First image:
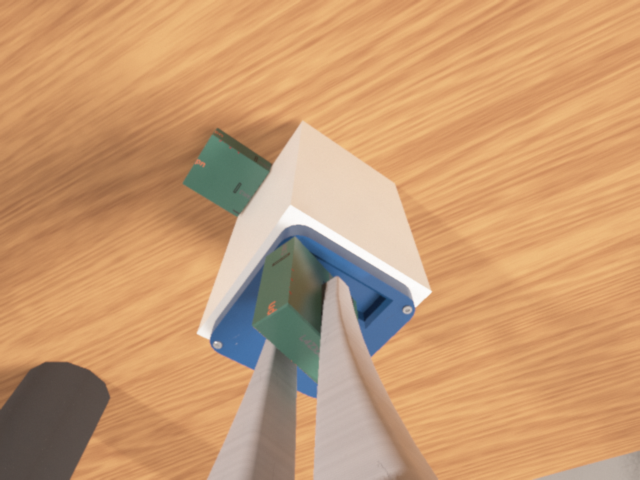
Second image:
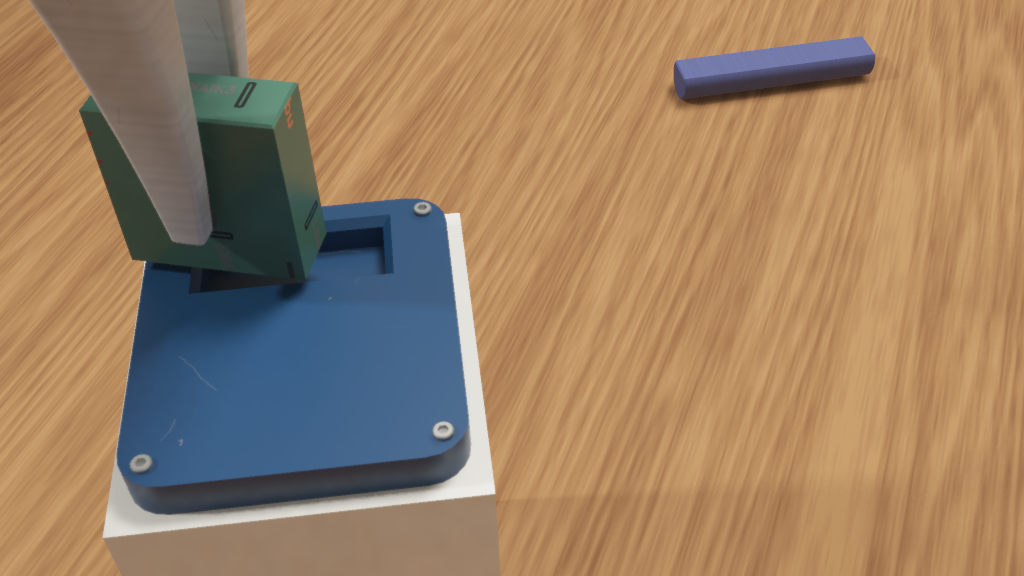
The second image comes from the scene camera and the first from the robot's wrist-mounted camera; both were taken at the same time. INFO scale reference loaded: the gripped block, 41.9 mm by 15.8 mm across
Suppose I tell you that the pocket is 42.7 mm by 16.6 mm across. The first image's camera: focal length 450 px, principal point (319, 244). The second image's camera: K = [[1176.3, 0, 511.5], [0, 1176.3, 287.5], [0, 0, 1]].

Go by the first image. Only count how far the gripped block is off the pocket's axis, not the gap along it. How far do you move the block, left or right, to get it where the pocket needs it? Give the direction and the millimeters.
11 mm right
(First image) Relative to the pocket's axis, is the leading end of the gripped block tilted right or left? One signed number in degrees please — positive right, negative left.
0
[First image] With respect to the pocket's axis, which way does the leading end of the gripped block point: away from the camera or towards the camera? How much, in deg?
0 deg
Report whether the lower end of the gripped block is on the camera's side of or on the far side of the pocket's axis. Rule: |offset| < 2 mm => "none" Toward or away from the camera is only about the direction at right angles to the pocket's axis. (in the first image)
Camera's side
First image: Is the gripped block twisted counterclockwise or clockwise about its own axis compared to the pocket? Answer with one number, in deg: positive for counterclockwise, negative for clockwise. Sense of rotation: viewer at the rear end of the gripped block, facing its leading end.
-17
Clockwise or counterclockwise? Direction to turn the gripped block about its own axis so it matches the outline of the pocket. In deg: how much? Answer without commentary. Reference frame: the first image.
17 deg counterclockwise
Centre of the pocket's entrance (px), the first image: (337, 291)
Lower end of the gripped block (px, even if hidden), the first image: (312, 278)
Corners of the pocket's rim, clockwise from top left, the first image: (307, 255), (387, 301), (364, 324), (286, 281)
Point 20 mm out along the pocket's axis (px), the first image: (338, 321)
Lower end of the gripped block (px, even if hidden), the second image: (230, 248)
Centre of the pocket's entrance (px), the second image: (292, 252)
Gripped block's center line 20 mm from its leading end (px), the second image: (212, 182)
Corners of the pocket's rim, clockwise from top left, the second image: (203, 238), (382, 220), (384, 268), (198, 286)
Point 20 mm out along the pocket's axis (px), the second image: (278, 187)
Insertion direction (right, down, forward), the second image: [0.03, 0.70, 0.71]
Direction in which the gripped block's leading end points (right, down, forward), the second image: [0.03, 0.70, 0.71]
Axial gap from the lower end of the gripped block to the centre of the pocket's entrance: 3 mm
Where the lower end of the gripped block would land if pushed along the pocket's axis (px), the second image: (232, 256)
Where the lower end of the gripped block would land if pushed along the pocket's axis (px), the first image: (312, 275)
